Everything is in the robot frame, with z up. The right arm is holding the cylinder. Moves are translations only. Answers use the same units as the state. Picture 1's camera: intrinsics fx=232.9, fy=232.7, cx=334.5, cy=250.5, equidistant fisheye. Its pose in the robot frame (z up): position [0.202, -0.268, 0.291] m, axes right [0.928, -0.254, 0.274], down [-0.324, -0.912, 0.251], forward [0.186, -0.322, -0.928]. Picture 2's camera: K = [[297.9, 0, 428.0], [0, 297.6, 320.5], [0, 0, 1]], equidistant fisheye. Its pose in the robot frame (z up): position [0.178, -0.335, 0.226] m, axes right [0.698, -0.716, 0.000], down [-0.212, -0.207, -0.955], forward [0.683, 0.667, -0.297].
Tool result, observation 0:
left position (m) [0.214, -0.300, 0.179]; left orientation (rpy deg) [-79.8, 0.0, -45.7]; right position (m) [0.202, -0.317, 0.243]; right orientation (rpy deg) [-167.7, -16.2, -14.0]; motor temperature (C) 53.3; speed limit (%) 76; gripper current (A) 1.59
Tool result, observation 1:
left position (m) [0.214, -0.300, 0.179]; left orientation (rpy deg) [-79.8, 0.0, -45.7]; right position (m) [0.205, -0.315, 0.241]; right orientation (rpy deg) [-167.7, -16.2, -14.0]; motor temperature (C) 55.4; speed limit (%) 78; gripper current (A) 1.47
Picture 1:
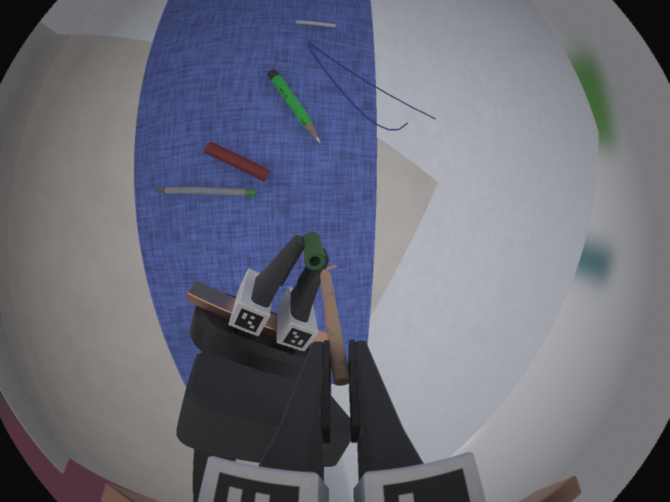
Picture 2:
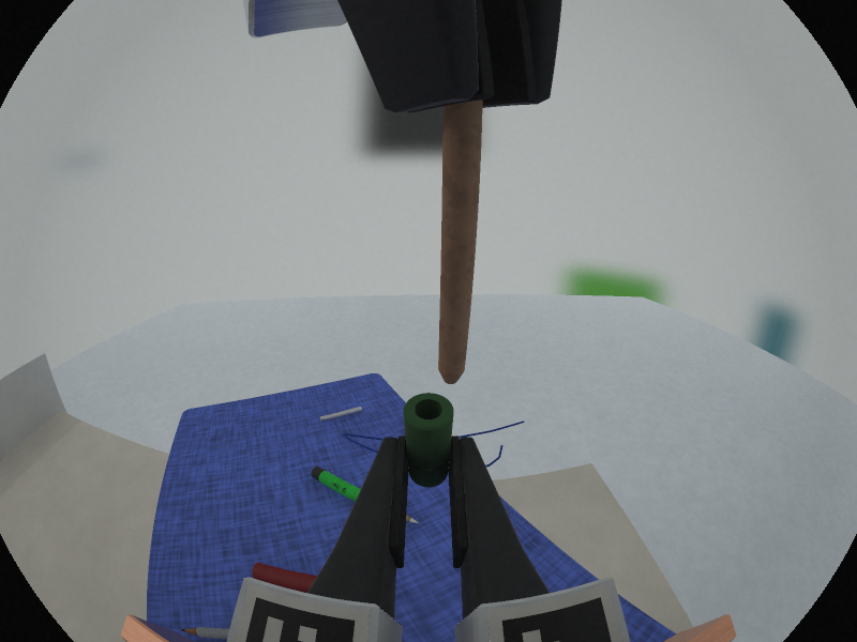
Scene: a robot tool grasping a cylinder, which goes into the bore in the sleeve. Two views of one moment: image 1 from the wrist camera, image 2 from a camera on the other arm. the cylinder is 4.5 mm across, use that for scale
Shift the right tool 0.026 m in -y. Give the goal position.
[0.205, -0.341, 0.241]
